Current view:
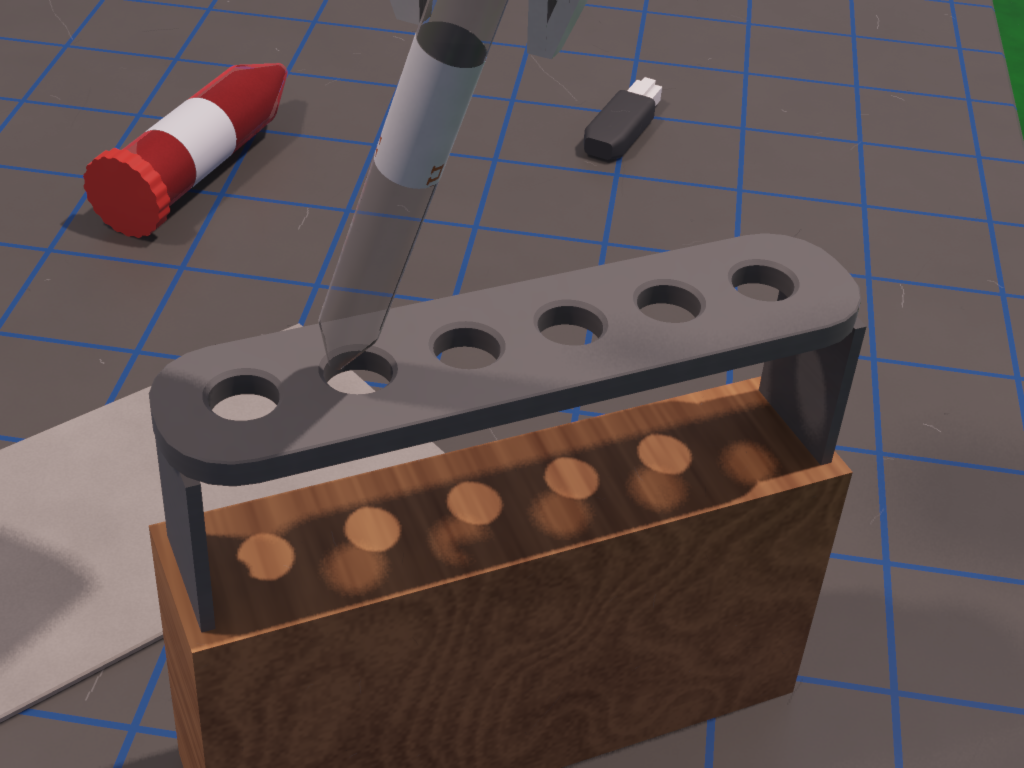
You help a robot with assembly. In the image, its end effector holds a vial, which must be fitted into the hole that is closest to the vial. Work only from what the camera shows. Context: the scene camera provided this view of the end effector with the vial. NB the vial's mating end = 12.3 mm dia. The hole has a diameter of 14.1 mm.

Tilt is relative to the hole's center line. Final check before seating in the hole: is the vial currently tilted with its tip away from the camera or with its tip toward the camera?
It is tilted with its tip 7° away from the camera.
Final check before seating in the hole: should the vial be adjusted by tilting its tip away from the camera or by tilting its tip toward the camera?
It should be adjusted by tilting its tip 7° toward the camera.
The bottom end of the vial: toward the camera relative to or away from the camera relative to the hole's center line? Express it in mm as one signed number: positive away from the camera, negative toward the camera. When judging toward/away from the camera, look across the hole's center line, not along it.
-2
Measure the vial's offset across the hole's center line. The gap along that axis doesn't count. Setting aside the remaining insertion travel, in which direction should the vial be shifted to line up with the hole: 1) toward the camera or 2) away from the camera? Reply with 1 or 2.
2
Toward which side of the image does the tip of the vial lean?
Left
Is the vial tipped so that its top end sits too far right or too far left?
right
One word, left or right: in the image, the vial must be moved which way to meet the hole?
right
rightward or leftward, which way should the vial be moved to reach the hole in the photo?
rightward
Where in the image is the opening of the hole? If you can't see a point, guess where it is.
(358, 368)
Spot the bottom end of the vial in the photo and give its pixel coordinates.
(335, 364)
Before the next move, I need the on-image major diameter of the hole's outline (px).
70 px
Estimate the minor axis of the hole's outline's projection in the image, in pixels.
44 px
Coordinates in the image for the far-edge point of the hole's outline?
(357, 347)
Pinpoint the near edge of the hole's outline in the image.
(358, 391)
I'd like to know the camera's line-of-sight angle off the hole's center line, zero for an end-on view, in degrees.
51°
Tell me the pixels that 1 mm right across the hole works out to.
4.9
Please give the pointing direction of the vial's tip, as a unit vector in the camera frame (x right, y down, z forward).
[-0.32, 0.66, 0.68]
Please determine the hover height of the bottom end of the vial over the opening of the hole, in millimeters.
3 mm
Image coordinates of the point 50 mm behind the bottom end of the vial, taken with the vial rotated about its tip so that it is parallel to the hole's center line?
(330, 148)
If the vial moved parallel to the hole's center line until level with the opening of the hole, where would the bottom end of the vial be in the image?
(335, 374)
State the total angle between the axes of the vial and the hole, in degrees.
17°
